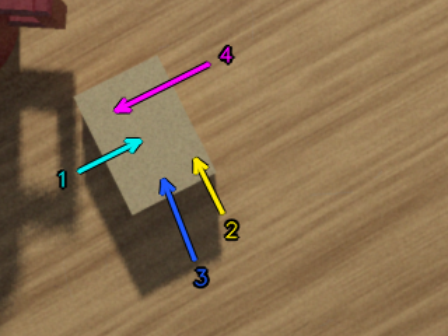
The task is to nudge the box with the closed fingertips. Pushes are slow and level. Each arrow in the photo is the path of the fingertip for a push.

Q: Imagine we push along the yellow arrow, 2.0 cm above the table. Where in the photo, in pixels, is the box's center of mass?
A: (146, 135)

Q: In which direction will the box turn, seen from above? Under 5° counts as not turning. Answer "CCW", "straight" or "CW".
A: CCW
